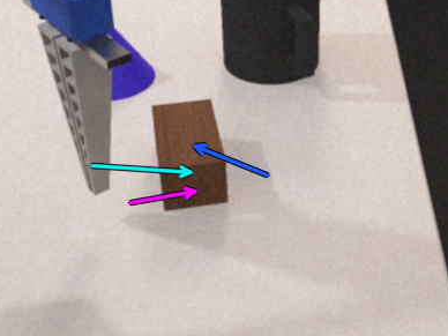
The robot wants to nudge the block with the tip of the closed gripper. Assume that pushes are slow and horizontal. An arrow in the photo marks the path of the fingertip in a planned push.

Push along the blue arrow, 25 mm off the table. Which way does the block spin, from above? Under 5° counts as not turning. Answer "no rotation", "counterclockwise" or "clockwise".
clockwise
